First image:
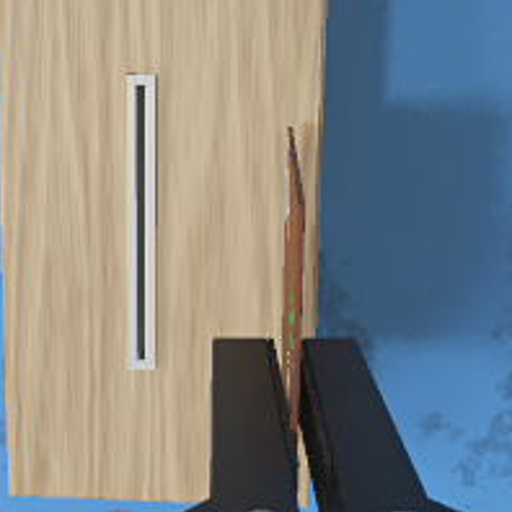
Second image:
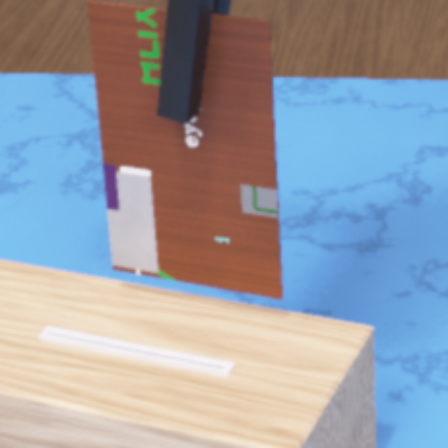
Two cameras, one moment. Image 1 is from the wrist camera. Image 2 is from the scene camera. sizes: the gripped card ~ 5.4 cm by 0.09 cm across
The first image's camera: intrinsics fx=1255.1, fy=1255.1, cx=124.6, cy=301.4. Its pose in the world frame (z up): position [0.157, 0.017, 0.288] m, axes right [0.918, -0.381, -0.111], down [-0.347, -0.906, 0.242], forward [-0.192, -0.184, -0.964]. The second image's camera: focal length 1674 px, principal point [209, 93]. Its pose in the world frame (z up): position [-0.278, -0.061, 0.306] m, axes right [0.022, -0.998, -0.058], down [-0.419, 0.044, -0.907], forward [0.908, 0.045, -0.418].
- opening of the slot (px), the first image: [141, 226]
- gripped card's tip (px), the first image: [286, 269]
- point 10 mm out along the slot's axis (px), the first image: [135, 236]
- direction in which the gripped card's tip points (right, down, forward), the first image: [0.11, -0.24, 0.96]
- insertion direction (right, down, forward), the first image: [0.11, -0.24, 0.96]
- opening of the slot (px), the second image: [135, 349]
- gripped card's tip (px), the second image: [196, 284]
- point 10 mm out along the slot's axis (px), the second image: [132, 318]
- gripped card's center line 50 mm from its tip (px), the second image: [185, 130]
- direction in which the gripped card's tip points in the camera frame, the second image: [0.06, 0.91, 0.42]
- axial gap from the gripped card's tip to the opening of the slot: 6 mm
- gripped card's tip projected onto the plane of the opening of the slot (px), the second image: [197, 301]
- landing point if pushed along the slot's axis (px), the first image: [285, 262]
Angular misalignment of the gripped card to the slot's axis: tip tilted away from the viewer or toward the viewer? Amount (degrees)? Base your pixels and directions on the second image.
0 degrees
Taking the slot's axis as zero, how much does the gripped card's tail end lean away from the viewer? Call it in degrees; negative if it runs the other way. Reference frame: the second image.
0
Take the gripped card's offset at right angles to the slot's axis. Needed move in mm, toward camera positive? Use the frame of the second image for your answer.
22 mm
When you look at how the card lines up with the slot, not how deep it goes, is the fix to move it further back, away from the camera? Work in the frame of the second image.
No
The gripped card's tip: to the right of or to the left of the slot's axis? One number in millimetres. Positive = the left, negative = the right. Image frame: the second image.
-19
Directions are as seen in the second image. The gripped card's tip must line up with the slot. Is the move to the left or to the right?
left
